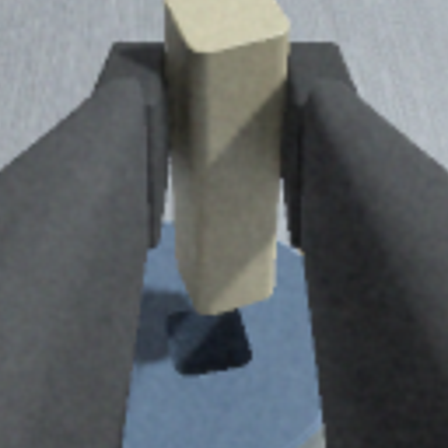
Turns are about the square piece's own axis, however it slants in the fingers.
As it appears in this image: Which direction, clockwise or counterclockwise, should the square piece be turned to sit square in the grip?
Clockwise
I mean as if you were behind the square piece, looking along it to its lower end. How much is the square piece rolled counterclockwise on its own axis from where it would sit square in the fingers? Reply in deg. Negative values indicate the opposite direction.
+21
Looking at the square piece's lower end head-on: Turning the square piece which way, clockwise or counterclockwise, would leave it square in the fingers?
Counterclockwise
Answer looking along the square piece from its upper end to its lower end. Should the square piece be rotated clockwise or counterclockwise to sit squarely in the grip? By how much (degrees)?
Clockwise, 21°
